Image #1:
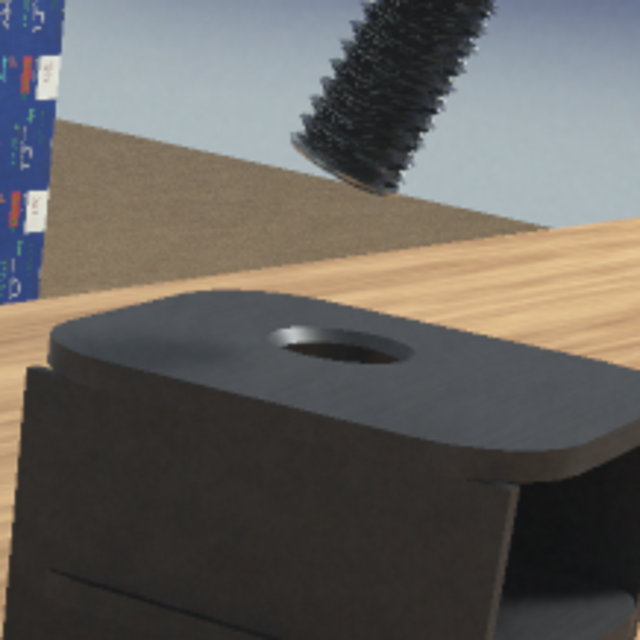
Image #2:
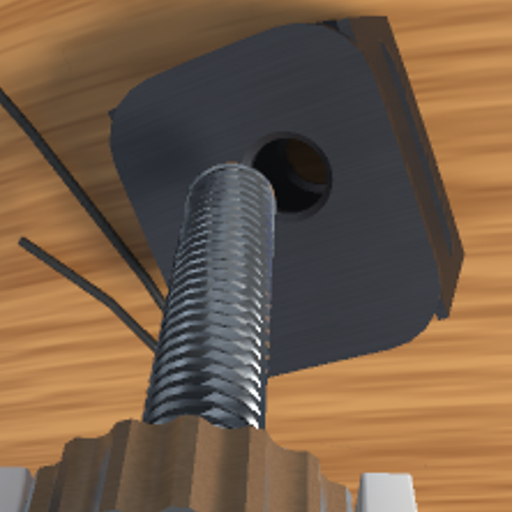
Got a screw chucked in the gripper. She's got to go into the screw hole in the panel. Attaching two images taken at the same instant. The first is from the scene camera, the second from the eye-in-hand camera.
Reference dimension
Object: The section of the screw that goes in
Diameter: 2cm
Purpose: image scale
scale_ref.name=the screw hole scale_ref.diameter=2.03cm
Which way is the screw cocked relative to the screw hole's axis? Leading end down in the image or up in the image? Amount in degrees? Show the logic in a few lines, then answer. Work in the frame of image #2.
Leading end at (232, 199)
50 mm back along its center line: (213, 338)
If it were straight, that would be at (139, 268)
The difference has a component of 74.1 px down in the image
At about 5.33 px/mm, that's 74.1 / 5.33 = 13.9 mm
Its back end leans asin(13.9 / 50) = 16° that way, so its leading end points up in the image
Answer: 16 deg up

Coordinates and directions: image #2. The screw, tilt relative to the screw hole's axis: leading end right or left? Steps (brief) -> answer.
Leading end at (232, 199)
50 mm back along its center line: (213, 338)
If it were straight, that would be at (139, 268)
The difference has a component of 61.7 px right
At about 5.32 px/mm, that's 61.7 / 5.32 = 11.6 mm
Its back end leans asin(11.6 / 50) = 13° that way, so its leading end points left
Answer: left

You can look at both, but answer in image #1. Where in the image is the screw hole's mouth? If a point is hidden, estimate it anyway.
(342, 345)

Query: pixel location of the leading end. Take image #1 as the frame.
(342, 168)

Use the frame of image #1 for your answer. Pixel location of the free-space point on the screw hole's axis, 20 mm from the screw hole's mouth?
(359, 222)

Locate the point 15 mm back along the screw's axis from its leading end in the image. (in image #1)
(389, 82)

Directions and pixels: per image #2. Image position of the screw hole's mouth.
(285, 177)

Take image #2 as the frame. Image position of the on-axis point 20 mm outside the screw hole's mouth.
(262, 195)

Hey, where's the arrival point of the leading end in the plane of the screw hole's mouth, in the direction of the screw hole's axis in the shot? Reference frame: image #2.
(268, 173)

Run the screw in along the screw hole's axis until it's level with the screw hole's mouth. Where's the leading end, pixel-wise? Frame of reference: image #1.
(317, 345)
